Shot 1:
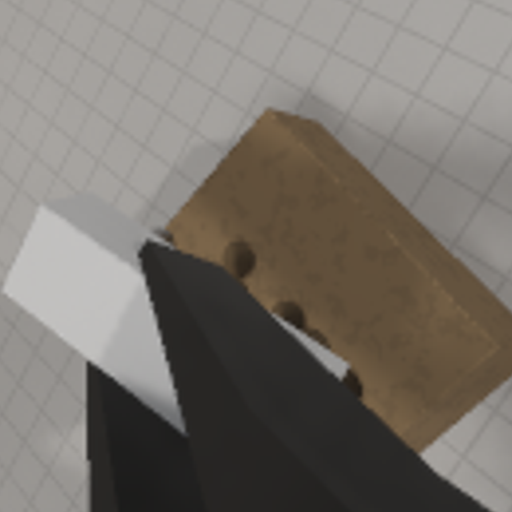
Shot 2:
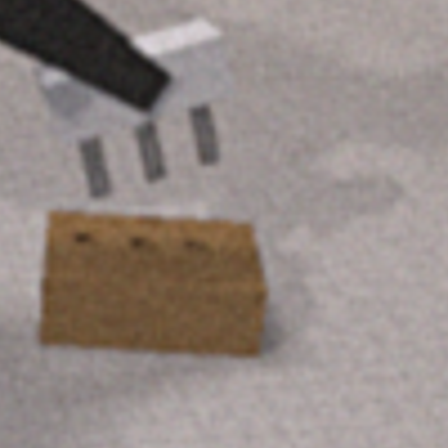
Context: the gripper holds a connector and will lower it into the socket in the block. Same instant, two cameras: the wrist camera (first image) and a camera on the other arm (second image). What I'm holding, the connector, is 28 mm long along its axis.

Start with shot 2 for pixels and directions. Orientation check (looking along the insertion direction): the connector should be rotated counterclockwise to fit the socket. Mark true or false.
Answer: False

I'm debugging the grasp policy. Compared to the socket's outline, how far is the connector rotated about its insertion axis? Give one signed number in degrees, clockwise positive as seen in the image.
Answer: -12.8°

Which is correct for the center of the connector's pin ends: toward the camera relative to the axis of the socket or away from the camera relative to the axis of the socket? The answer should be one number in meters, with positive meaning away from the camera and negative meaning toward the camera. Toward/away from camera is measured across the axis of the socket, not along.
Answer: -0.0036

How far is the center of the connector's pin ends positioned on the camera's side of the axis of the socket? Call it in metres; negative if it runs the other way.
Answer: 0.0036

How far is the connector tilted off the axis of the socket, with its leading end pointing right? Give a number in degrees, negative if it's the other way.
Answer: 16.4

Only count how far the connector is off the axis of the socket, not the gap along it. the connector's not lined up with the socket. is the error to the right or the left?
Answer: to the right

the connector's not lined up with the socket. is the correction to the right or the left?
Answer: to the left
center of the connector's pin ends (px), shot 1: (232, 292)
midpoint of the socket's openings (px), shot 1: (284, 320)
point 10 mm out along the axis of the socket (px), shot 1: (246, 319)
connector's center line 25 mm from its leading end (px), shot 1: (153, 331)
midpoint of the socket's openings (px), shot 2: (143, 239)
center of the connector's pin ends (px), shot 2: (156, 177)
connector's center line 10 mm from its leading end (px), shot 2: (146, 134)
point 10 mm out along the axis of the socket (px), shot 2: (147, 197)
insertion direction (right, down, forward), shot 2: [-0.02, 0.88, 0.47]
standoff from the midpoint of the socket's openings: 0.0160 m
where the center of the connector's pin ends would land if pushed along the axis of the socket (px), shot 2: (150, 247)
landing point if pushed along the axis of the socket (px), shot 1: (294, 295)

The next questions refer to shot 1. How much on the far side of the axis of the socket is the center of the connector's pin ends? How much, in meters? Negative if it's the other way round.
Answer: -0.0017

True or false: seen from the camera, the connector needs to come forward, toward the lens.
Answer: False
